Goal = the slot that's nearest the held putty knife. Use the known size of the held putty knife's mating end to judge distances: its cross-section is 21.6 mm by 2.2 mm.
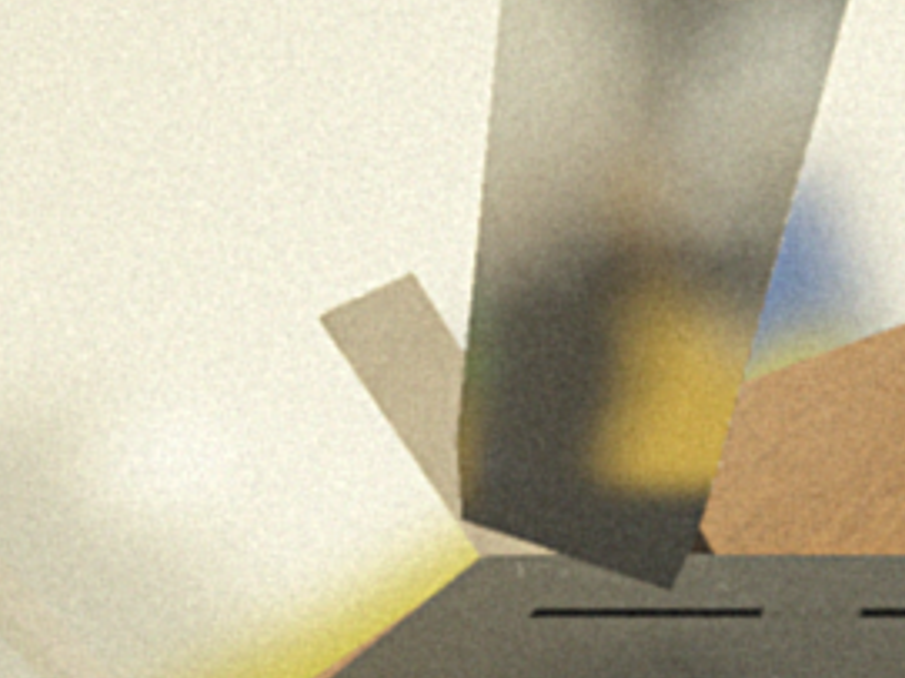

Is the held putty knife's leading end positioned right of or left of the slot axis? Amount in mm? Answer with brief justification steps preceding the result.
Tip at x=570, y=554, slot at x=647, y=612
Gap along the axis ≈ 6.5 mm
Pushed straight in, it lands at x=579, y=620
Its miss has a component of 68.1 px left
Scale that way ≈ 10.55 px/mm
Offset = 68.1 / 10.55 = 6.5 mm
Final answer: left, 6.5 mm
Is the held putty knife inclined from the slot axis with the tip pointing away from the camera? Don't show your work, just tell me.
yes
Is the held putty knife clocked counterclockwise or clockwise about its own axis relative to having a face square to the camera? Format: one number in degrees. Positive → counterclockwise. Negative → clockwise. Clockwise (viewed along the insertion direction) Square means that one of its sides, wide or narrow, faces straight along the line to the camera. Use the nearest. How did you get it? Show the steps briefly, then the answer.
Across its tip, its midline runs from x=463, y=518 to x=672, y=588
Square to the camera, that would run from x=459, y=526 to x=674, y=579
So it's rolled about 9° clockwise
Final answer: -9
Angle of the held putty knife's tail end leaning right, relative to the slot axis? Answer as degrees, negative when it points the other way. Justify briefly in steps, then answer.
Tip at x=570, y=554
30 mm back along its center line: x=634, y=218
If it were straight, that would be at x=515, y=180
The difference has a component of 113.5 px right
At about 13.39 px/mm, that's 113.5 / 13.39 = 8.5 mm
Its tail end leans asin(8.5 / 30) = 16° that way, so its tip points left
Final answer: 16
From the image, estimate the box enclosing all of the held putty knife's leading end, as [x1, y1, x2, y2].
[461, 515, 673, 591]
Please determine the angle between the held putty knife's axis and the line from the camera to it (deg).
58 degrees
